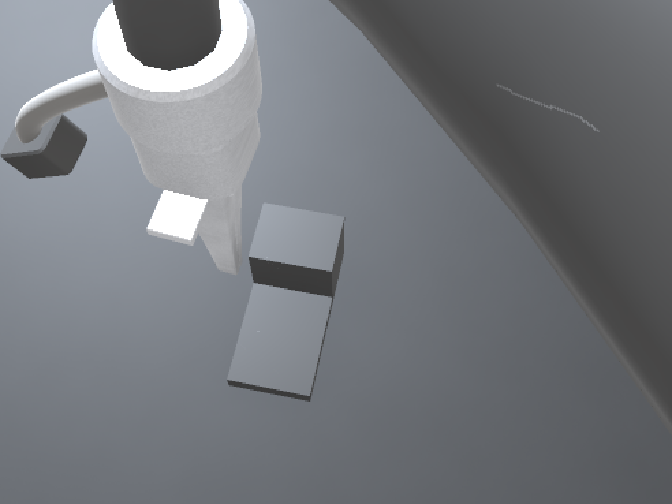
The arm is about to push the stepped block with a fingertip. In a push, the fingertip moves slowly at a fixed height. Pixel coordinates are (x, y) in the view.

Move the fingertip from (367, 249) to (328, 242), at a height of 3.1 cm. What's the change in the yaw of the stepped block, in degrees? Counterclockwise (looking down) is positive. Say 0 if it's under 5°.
11
